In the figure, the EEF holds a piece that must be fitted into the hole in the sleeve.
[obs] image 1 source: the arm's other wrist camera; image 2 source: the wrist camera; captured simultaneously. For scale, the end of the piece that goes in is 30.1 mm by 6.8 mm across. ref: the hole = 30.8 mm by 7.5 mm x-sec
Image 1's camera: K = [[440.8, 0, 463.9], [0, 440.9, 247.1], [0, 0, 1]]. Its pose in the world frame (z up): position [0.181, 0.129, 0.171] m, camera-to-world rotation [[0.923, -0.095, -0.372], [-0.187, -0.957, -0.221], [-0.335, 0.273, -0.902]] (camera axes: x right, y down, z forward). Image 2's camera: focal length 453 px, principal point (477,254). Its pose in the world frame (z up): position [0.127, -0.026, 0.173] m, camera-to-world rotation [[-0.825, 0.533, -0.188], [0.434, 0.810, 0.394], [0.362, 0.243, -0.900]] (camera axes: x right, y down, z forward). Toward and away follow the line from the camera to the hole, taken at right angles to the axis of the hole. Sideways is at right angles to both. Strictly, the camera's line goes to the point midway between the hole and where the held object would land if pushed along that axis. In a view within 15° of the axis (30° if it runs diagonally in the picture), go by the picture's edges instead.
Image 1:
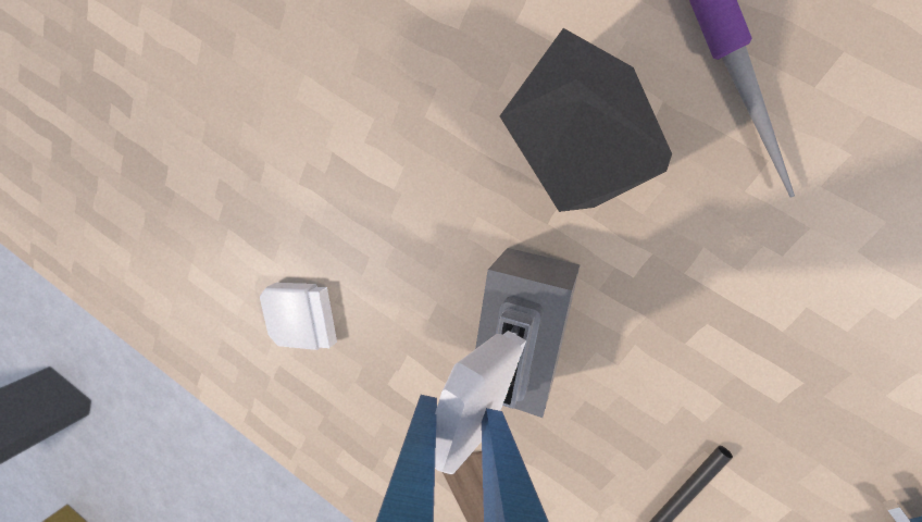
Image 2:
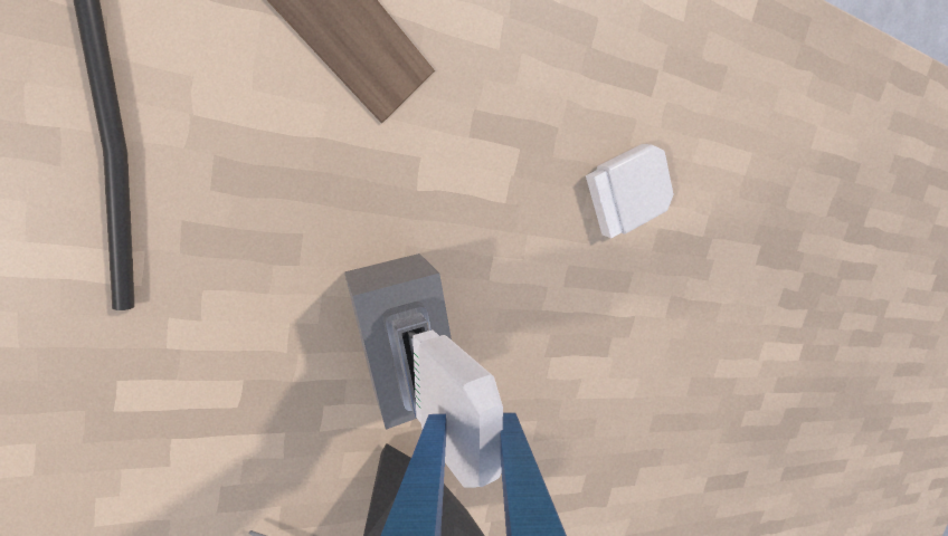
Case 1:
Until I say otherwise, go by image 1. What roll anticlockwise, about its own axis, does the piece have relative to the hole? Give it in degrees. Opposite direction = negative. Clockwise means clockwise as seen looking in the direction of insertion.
-7.4
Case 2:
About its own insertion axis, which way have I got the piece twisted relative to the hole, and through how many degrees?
Clockwise, through 7.4 degrees.
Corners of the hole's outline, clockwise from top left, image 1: (503,321), (525,328), (510,405), (489,398)
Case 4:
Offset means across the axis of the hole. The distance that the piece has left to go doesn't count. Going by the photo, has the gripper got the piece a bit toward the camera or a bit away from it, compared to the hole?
A bit away from the camera, 1.1 mm.
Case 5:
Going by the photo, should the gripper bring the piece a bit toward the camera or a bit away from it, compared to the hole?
A bit toward the camera, 1.1 mm.
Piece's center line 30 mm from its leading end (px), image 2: (474,428)
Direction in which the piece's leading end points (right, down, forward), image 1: [0.49, -0.15, 0.86]
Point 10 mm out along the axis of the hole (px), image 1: (499,380)
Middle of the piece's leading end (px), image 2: (424,374)
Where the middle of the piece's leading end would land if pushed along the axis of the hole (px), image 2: (420,368)
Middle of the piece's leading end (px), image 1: (503,373)
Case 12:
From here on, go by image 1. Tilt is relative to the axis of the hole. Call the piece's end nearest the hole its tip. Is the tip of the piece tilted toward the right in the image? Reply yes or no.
yes
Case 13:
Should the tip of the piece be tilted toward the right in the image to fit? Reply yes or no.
no
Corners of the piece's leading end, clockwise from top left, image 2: (412,335), (432,329), (434,410), (416,417)
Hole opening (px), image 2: (421,371)
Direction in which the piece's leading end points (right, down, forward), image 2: [-0.54, -0.27, 0.80]
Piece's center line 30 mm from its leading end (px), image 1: (457,416)
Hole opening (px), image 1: (507,364)
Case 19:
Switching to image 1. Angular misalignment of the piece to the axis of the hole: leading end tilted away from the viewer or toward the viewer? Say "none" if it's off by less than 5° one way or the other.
none
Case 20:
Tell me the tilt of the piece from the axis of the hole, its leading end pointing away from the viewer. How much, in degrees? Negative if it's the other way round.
2.3
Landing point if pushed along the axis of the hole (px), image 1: (506,367)
